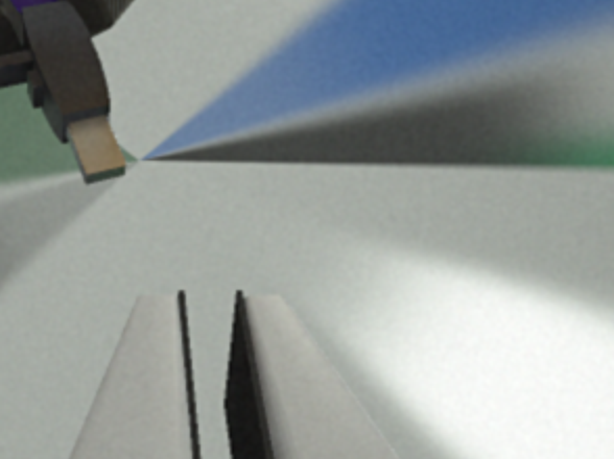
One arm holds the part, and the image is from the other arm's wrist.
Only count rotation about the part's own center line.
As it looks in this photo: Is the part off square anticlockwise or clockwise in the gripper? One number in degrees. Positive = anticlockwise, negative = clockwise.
-18
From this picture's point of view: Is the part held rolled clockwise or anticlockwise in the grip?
clockwise
